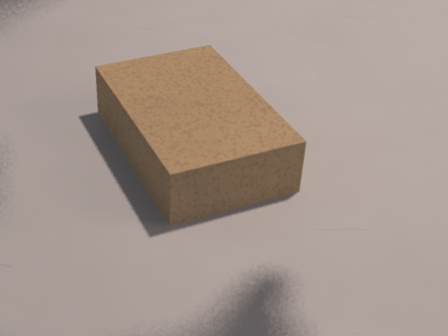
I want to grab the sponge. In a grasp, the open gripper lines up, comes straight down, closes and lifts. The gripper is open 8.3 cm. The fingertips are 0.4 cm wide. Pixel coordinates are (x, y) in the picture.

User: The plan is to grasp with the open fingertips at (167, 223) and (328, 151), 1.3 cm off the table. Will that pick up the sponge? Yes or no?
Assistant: No
